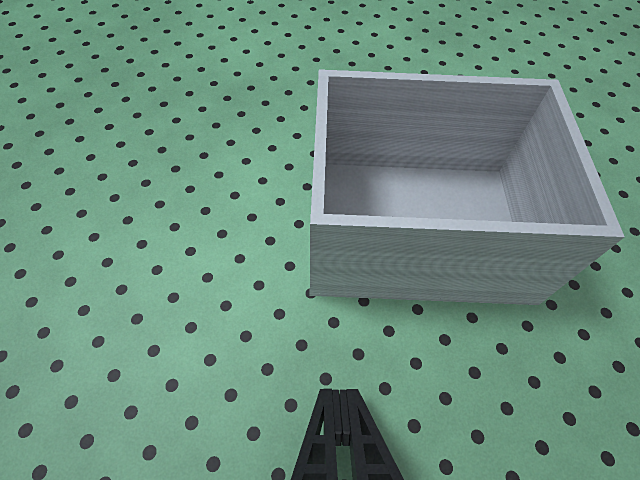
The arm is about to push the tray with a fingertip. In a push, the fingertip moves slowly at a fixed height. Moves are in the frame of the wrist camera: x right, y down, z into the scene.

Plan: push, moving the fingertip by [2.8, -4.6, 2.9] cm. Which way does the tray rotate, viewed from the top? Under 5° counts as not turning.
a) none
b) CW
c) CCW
a

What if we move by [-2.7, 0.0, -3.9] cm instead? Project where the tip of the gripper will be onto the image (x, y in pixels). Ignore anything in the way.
[239, 454]

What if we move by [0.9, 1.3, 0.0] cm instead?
[363, 431]

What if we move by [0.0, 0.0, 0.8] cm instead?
[337, 387]

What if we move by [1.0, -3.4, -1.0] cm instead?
[369, 304]

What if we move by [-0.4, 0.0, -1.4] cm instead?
[329, 412]

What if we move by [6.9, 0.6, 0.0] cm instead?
[533, 412]
